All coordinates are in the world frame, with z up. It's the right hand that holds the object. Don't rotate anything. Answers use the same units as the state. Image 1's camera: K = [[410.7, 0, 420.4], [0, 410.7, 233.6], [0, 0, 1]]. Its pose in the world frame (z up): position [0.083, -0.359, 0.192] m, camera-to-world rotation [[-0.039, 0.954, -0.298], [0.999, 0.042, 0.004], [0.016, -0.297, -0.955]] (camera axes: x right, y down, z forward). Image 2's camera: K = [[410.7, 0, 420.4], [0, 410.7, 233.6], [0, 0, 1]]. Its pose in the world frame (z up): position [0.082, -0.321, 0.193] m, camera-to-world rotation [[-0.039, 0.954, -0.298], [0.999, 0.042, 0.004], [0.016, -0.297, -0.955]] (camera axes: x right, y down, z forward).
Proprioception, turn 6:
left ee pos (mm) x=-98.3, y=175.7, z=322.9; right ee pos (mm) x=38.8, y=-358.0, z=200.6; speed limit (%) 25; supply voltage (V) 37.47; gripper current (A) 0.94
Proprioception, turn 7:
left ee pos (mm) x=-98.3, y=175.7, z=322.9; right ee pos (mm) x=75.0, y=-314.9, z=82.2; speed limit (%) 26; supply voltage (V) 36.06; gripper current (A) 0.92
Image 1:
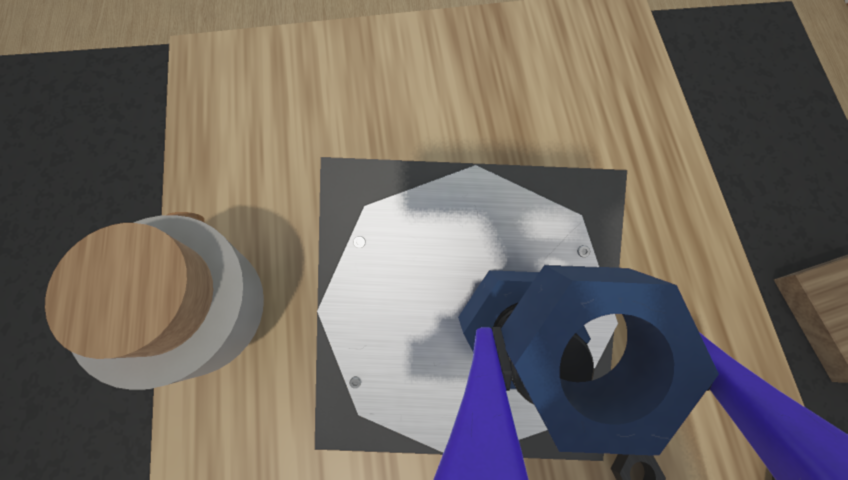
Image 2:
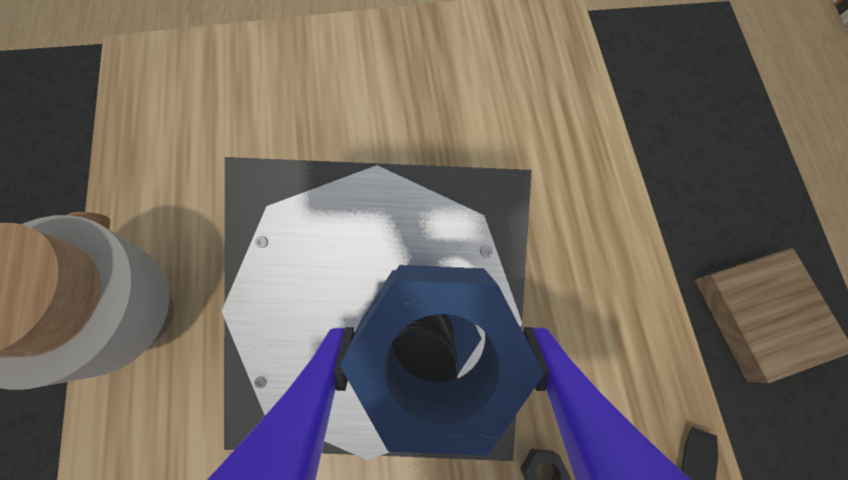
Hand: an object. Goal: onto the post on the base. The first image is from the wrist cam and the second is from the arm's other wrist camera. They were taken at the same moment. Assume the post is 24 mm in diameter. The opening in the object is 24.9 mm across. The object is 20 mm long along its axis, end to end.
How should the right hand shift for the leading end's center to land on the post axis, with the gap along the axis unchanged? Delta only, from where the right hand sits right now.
x=10.1, y=-5.2, z=-4.1
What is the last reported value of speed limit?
26%
